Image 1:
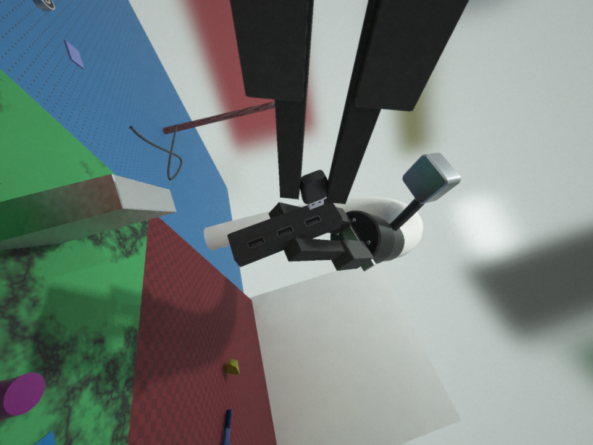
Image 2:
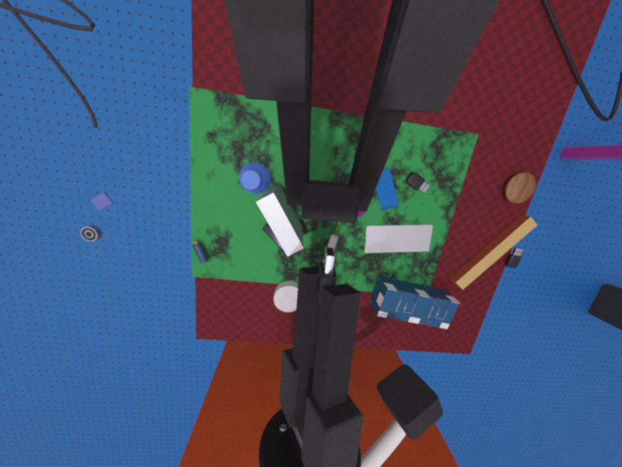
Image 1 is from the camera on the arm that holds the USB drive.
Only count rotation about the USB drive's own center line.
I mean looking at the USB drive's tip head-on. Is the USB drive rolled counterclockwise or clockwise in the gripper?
Clockwise

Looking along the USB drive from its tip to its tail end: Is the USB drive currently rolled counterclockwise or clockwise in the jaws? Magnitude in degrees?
26.4 degrees clockwise

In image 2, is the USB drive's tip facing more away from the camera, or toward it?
Toward

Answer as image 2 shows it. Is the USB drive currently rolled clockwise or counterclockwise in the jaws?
Clockwise
